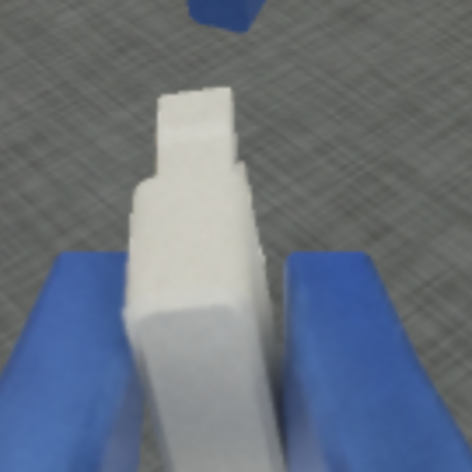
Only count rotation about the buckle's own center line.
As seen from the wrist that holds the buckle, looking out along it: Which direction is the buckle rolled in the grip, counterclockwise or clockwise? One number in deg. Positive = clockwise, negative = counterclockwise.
-10

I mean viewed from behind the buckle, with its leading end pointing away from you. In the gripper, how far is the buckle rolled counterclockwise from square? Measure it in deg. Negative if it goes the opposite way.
+10

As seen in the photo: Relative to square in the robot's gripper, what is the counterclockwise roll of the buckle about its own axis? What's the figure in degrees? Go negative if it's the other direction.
+10

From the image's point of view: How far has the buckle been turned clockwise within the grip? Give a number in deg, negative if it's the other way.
-10
